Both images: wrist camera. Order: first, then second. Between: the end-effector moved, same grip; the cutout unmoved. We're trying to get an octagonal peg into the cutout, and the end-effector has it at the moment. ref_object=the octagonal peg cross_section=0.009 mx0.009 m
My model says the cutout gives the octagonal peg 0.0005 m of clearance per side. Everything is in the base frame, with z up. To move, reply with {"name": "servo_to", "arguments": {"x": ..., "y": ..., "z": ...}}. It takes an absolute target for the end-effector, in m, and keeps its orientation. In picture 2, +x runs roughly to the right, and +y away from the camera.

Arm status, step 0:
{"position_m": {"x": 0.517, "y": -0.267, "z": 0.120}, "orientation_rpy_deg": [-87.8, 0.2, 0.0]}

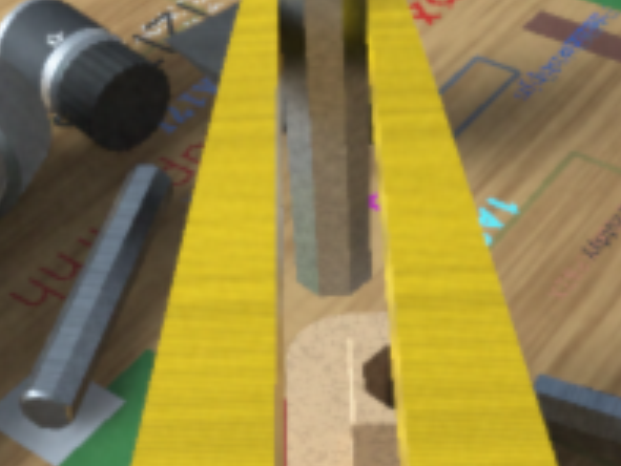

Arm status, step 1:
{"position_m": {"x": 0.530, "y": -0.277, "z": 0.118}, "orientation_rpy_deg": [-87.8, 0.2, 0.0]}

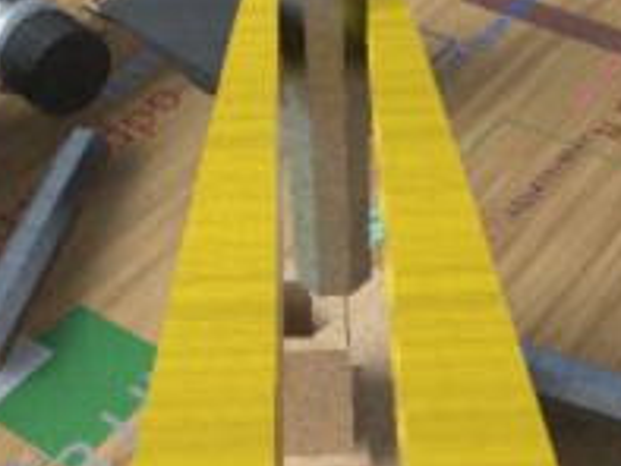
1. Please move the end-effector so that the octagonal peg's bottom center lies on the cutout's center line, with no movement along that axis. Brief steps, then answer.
Now at {"x": 0.530, "y": -0.277, "z": 0.118}
Move by {"x": -0.005, "y": 0.000, "z": 0.000}
x: 0.530 - 0.005 = 0.525
y: -0.277 + 0.000 = -0.277
z: 0.118 + 0.000 = 0.118
Answer: {"name": "servo_to", "arguments": {"x": 0.525, "y": -0.277, "z": 0.118}}

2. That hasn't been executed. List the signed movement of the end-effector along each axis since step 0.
{"x": 0.013, "y": -0.010, "z": -0.002}
